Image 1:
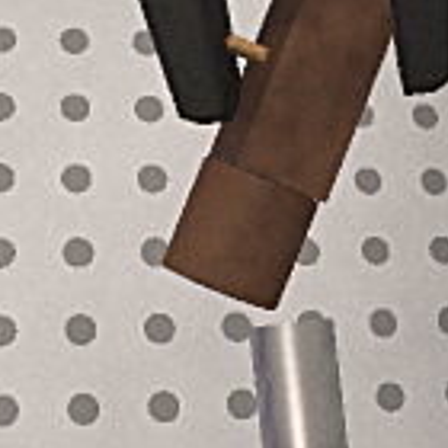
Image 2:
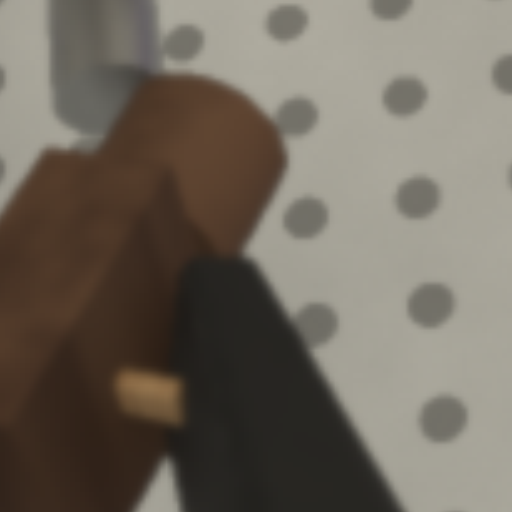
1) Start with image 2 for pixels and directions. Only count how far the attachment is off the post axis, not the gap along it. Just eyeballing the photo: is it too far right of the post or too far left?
It's too far right.
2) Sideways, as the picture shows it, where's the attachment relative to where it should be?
Too far right
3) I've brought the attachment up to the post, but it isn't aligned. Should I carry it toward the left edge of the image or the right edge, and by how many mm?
The left edge, 7.3 mm
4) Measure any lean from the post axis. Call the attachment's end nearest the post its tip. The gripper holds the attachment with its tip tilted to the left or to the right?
The tip is tilted to the right.
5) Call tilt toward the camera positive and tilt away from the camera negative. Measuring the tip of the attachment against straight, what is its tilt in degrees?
-8°
